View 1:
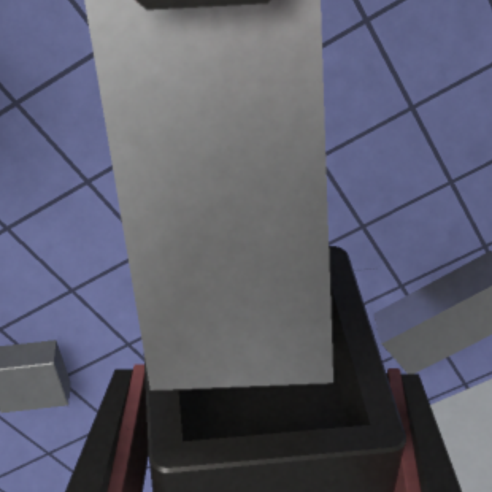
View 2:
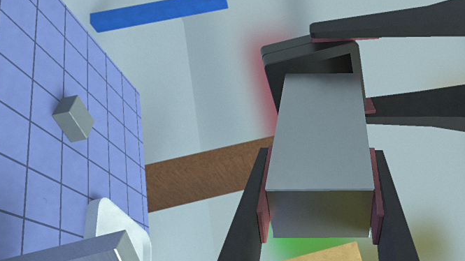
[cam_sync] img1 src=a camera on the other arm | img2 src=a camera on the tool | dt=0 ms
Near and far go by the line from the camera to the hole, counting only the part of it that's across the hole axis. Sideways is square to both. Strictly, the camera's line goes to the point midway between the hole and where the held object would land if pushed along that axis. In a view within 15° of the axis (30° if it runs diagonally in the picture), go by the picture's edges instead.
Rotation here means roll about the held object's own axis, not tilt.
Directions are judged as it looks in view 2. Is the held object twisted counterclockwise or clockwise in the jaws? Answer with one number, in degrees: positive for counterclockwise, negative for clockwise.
2
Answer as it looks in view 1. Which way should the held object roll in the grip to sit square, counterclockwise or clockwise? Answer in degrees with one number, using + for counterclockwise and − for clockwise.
-2
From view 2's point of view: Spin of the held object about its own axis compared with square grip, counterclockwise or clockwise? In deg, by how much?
Counterclockwise, 2°
